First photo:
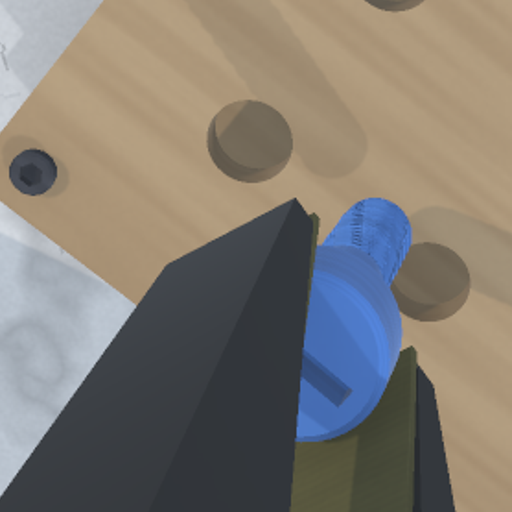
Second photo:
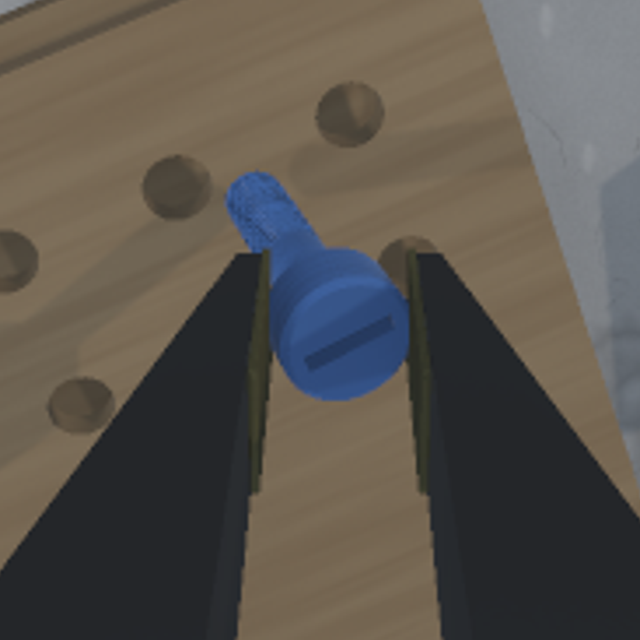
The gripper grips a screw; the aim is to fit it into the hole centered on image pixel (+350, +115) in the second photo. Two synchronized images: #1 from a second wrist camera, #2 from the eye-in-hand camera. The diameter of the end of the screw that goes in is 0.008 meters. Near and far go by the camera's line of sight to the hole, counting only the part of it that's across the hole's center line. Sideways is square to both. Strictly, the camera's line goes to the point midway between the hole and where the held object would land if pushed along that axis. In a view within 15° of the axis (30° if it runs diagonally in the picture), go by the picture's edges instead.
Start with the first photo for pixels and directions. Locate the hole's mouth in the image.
[249, 141]
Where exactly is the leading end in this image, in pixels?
[376, 232]
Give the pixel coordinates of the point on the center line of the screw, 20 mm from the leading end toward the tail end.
[341, 287]
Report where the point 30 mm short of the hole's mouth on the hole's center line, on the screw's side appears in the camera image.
[193, 241]
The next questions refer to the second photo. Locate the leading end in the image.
[253, 197]
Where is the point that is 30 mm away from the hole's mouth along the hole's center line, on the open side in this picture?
[403, 207]
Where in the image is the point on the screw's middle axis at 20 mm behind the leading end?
[297, 263]
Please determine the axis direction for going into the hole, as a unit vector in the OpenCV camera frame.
[-0.20, -0.40, 0.90]
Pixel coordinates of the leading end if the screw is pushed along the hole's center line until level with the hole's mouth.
[247, 180]
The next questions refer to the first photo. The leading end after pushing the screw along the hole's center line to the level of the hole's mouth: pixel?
[381, 213]
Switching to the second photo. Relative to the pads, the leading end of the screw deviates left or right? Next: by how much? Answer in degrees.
18° left
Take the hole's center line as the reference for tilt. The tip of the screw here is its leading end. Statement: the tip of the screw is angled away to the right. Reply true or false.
false
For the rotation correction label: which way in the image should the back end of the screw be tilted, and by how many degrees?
Left, 6°
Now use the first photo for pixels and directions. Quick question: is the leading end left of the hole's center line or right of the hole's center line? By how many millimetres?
16 mm right
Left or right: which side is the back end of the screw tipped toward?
Left
